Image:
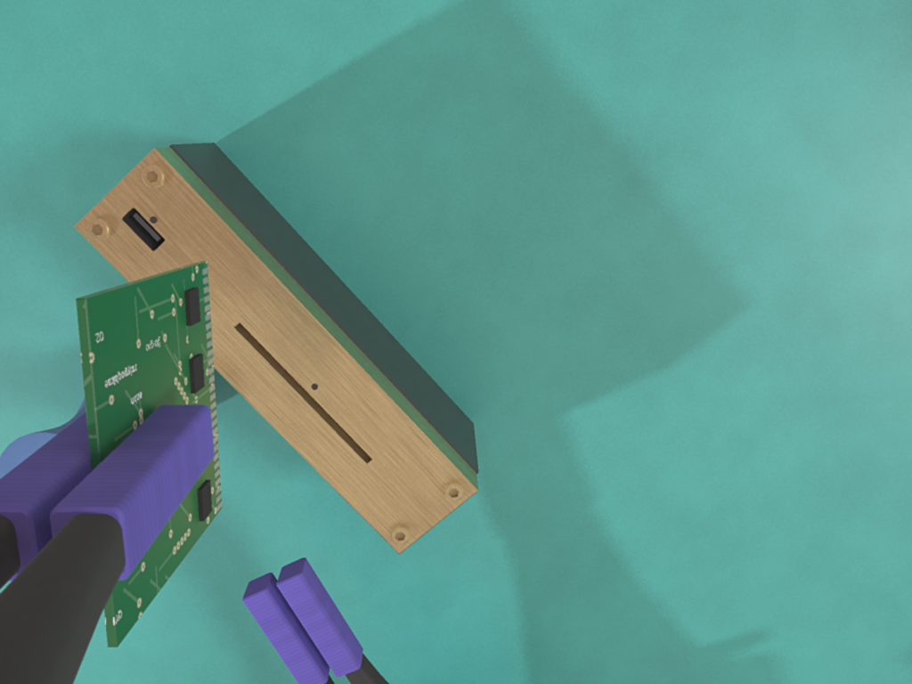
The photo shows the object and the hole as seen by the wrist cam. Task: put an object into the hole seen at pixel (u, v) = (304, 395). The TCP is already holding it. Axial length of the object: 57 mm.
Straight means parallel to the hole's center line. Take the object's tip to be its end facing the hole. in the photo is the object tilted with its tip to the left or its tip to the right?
right
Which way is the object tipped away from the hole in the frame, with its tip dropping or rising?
dropping
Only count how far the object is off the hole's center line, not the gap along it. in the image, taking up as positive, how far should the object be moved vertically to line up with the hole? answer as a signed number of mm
-21 mm
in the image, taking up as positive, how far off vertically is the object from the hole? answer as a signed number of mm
+21 mm
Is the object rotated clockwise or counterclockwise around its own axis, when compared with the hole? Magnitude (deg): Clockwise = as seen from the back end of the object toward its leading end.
41 deg clockwise
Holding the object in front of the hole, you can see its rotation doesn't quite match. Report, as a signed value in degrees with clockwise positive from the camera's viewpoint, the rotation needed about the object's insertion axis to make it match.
-41 degrees
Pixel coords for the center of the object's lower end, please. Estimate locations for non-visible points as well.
(211, 388)
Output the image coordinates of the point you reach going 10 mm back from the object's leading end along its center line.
(197, 400)
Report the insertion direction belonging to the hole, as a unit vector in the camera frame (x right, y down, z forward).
[-0.01, -0.25, 0.97]
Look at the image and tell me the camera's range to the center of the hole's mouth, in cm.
24.7 cm
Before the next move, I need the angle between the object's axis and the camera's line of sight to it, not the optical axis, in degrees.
23
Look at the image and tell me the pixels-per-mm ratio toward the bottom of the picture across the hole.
3.2
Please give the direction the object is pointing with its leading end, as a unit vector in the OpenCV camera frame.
[0.02, -0.20, 0.98]
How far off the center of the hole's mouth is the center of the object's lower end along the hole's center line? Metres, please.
0.058 m
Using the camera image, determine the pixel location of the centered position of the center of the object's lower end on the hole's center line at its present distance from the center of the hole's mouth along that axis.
(262, 475)
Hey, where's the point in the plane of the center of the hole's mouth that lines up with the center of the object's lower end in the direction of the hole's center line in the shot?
(267, 327)
